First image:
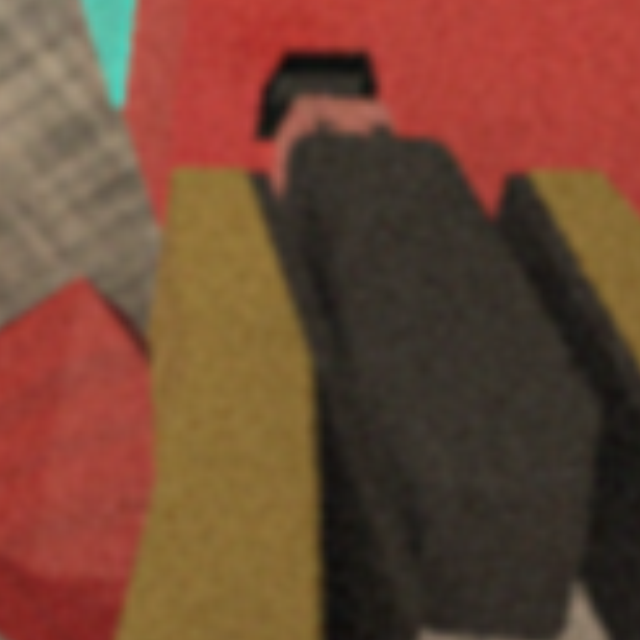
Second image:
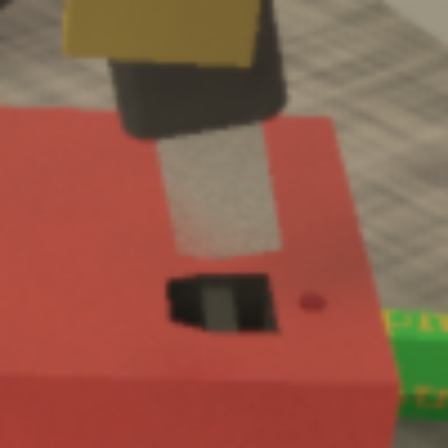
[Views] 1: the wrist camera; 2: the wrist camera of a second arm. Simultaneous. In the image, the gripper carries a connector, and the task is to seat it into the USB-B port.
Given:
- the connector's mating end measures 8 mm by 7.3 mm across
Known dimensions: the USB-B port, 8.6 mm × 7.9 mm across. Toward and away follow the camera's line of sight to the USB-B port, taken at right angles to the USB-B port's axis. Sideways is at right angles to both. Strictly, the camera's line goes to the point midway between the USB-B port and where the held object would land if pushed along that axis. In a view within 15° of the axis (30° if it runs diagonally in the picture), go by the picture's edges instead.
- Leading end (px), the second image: [226, 224]

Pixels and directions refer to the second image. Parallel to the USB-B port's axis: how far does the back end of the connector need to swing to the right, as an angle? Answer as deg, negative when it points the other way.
12

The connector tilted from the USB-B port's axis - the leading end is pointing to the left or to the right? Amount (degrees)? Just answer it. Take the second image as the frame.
Right, 12 degrees
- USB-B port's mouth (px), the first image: [319, 95]

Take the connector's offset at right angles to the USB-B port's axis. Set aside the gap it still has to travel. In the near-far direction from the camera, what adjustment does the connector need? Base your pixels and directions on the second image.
Move it farther from the camera.

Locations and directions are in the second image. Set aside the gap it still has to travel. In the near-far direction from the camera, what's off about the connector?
It's too near the camera.
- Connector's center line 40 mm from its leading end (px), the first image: [453, 453]
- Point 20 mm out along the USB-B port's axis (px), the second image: [243, 55]
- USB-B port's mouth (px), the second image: [220, 302]
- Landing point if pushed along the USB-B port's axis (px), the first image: [308, 92]
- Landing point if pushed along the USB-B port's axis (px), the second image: [218, 308]

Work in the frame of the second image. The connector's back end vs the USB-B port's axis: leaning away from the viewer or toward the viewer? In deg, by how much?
Toward, 11 degrees

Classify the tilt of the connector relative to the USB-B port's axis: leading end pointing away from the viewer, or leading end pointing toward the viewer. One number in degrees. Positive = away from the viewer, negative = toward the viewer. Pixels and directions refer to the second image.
11
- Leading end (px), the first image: [334, 147]
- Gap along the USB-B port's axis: 7.0 mm
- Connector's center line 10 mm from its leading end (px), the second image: [206, 113]
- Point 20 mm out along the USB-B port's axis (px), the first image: [405, 268]

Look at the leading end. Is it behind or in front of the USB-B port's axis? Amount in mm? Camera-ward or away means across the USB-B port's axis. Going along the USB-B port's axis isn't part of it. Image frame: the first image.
In front, 0.6 mm

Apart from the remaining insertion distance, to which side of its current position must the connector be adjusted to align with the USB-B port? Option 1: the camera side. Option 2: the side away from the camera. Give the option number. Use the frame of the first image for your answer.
2
